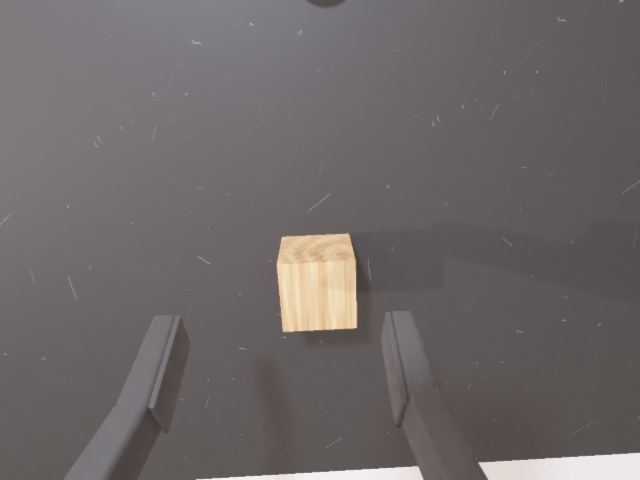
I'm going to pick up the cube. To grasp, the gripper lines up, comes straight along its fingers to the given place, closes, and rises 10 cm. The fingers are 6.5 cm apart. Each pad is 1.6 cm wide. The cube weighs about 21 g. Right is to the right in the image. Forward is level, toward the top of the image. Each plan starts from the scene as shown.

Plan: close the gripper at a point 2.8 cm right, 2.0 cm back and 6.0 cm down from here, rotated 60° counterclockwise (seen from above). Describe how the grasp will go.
It slips out as the fingers close.

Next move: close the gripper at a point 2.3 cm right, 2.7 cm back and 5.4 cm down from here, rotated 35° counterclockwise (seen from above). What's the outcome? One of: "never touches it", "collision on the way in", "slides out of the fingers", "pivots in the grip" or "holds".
slides out of the fingers

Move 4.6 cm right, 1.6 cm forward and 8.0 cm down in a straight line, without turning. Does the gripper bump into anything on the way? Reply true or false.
true

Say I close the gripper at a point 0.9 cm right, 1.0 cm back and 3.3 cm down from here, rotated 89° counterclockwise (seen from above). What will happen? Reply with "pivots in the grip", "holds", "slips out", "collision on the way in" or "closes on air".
closes on air

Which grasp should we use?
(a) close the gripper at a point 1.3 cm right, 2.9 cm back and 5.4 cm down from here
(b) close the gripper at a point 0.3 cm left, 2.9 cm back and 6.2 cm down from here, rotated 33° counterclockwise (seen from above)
(a)

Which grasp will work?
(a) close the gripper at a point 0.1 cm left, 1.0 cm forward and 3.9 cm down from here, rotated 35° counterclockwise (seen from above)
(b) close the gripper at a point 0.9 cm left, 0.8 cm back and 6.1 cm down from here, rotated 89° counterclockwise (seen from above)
(b)

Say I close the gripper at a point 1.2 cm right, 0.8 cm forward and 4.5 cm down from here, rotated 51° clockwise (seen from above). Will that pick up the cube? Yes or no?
No

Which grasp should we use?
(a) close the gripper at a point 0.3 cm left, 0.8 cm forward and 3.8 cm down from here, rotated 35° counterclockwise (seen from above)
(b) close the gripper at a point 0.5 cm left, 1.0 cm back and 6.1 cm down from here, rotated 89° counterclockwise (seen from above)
(b)

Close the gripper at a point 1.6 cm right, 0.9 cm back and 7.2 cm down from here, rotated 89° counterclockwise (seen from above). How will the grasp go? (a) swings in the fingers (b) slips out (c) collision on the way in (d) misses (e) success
c
